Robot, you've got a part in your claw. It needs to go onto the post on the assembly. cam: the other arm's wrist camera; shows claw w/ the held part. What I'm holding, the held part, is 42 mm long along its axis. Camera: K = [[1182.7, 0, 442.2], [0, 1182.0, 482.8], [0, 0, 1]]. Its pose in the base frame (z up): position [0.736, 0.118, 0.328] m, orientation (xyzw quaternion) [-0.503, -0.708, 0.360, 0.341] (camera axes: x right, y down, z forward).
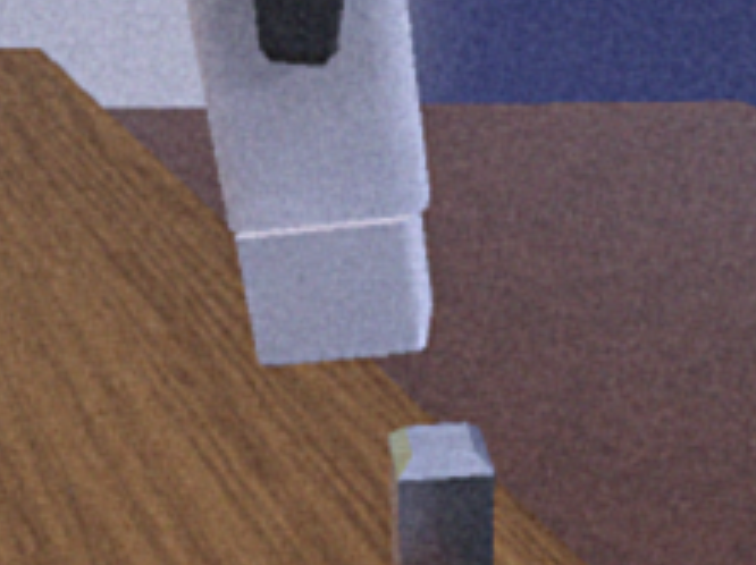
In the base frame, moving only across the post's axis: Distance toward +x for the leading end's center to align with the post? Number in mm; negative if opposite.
1

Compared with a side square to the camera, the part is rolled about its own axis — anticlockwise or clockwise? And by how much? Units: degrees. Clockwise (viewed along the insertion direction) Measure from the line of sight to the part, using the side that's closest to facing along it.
9° clockwise

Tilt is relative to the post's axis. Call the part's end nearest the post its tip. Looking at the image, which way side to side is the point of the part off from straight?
Right

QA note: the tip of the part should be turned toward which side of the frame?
Left

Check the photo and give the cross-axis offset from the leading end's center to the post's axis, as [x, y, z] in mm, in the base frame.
[0.7, 10.9, 1.3]

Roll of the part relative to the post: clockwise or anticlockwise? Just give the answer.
clockwise

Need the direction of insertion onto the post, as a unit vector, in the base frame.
[-0.03, 0.12, -0.99]

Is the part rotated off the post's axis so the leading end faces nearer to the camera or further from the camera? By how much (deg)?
6° nearer

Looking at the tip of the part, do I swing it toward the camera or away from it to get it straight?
Away

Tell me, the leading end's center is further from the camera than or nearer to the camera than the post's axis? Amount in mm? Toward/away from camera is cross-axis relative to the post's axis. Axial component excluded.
4 mm further

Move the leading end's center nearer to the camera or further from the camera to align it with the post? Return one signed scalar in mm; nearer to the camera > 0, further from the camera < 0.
4

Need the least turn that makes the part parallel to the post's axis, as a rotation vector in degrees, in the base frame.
[-8, 4, 1]

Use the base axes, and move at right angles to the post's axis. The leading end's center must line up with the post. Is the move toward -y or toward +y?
+y
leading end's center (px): [349, 334]
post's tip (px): [440, 439]
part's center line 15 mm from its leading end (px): [330, 205]
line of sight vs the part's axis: 73°
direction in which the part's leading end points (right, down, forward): [0.11, 0.90, 0.41]
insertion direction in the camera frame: [0.01, 0.86, 0.51]

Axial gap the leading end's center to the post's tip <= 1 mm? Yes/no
no
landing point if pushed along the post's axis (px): [354, 425]
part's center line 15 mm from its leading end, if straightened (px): [343, 208]
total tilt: 9°
